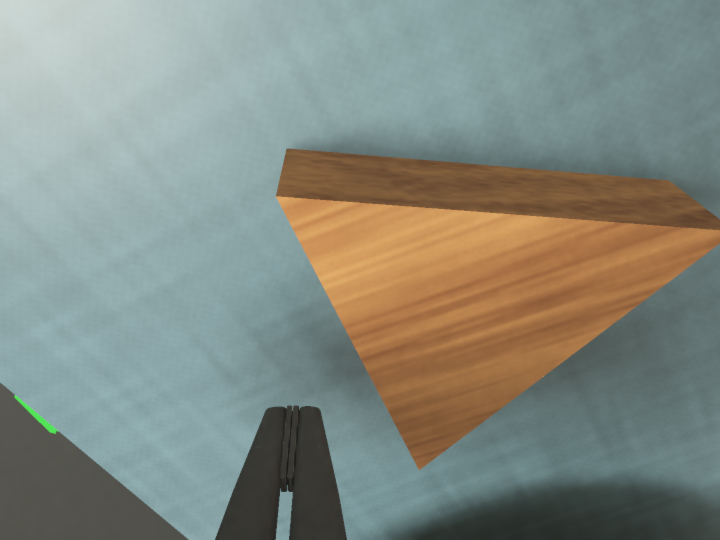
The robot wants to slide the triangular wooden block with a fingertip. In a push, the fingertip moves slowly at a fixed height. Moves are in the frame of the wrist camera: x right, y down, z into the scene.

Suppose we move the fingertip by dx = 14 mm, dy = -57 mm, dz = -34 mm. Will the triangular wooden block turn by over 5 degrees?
Yes.
